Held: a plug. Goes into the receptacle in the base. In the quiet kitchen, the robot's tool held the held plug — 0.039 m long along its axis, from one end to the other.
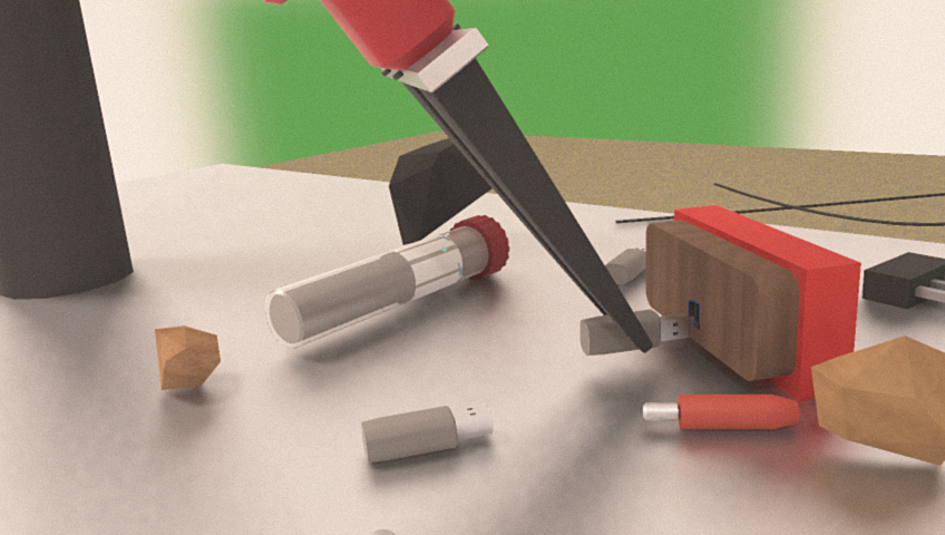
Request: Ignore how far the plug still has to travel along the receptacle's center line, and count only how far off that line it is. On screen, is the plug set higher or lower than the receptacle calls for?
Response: lower

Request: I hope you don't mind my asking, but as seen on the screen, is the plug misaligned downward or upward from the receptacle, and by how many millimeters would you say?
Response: Downward, 4 mm

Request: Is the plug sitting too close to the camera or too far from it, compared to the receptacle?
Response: Too far

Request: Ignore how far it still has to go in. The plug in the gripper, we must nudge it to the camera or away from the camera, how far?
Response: To the camera, 2 mm.

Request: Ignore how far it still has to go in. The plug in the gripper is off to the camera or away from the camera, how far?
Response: Away from the camera, 2 mm.
